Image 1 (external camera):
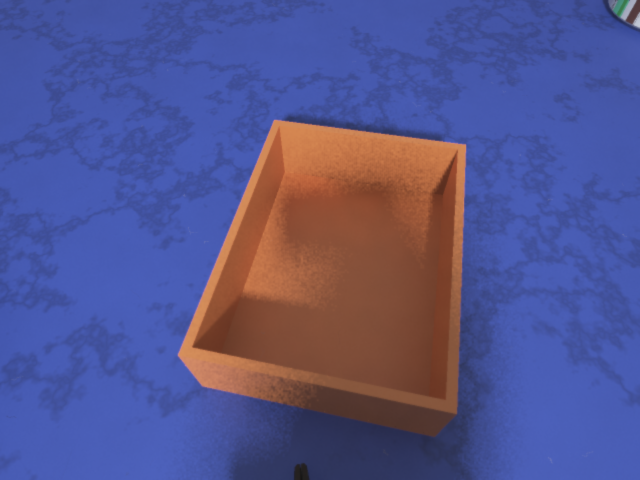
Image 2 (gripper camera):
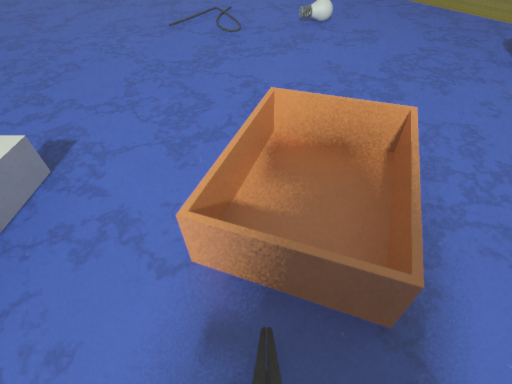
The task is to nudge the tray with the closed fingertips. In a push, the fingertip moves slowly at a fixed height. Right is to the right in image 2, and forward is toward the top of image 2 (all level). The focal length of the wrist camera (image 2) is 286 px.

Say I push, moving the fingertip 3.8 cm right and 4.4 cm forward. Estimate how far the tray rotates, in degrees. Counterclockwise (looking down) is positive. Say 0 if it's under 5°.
12

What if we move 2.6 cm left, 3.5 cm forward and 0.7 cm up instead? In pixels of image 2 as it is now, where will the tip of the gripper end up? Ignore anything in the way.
(213, 253)

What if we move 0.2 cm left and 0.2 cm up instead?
(260, 331)

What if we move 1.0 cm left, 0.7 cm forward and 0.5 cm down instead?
(244, 320)
